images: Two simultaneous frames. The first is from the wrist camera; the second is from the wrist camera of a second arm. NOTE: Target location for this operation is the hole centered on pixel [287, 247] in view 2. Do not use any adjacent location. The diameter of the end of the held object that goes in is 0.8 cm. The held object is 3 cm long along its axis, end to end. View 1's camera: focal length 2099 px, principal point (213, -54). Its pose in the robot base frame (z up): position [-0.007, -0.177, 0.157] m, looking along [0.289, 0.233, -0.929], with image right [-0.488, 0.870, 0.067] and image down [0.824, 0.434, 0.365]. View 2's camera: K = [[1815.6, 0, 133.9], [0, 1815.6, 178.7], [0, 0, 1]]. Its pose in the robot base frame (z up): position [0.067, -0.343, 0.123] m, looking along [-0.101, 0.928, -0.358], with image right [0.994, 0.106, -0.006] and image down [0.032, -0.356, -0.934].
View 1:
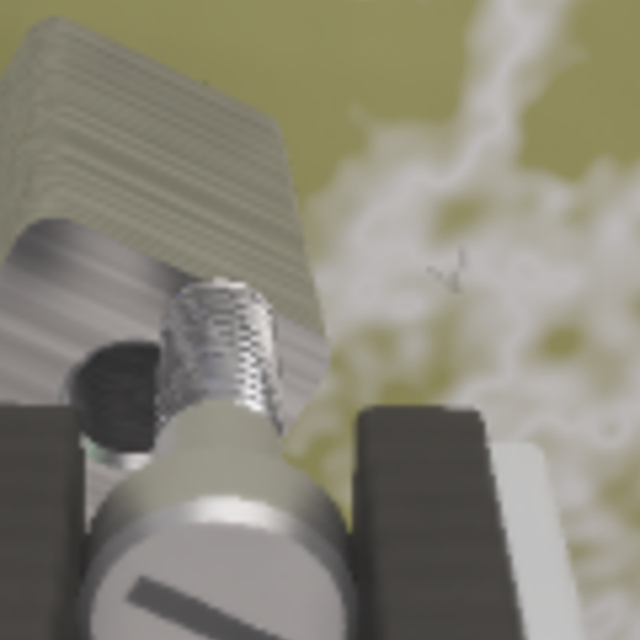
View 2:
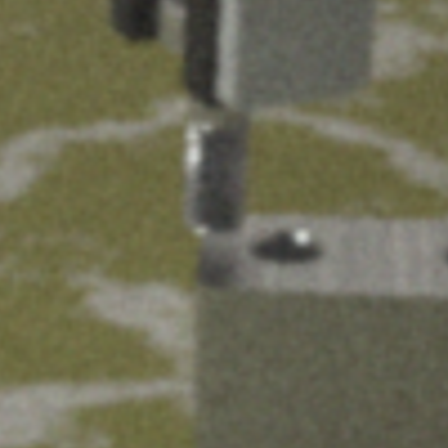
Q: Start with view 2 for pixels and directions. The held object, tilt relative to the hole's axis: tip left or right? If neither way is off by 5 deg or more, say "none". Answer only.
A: none

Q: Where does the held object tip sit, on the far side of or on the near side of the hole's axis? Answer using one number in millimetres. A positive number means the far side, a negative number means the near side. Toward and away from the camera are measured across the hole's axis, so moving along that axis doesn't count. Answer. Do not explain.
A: +1.7

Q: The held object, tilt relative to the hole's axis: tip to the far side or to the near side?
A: Far side
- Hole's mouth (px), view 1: (134, 405)
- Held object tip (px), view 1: (219, 327)
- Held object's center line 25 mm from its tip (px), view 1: (218, 567)
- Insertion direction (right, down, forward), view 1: [-0.07, -0.36, 0.93]
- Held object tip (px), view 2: (213, 222)
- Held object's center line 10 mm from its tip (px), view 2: (217, 149)
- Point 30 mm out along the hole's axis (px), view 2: (293, 15)
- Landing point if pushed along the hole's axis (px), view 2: (213, 240)
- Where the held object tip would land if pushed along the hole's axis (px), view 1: (217, 308)
